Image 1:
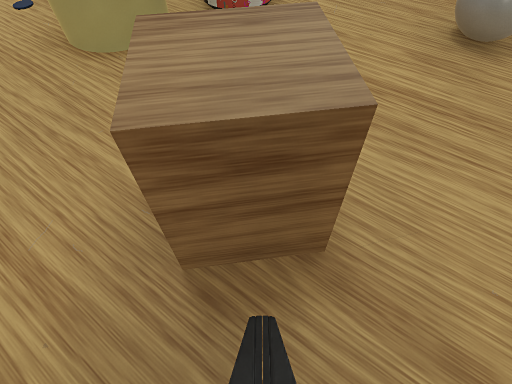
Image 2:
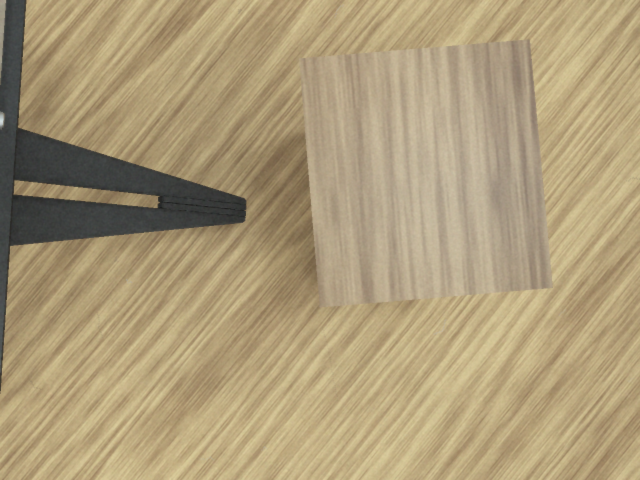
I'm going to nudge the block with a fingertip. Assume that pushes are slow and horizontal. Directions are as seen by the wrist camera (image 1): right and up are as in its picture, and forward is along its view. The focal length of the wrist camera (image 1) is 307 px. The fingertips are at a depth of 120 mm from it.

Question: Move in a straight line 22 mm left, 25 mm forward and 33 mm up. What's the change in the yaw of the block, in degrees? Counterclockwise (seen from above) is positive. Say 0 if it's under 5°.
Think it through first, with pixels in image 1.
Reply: The push goes from (262, 320) to (214, 228).
In image 1, it goes mostly up.
The center of mass is at (243, 149). Projected to the push's height, it's at (246, 197).
The push's line passes left of the center of mass.
Pushing up, left of the center of mass, turns it clockwise.
Answer: -17
